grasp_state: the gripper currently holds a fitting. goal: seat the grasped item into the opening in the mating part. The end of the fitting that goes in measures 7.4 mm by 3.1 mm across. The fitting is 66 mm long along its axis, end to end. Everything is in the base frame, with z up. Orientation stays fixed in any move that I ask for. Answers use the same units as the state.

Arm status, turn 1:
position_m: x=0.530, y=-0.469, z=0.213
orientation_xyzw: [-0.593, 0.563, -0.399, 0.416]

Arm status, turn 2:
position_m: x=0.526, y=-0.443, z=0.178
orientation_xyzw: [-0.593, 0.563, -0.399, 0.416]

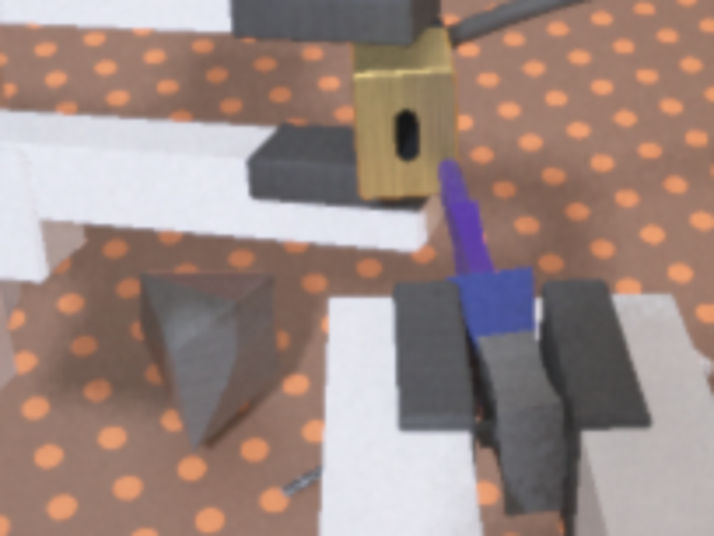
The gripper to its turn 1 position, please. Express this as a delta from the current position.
x=0.004, y=-0.026, z=0.035
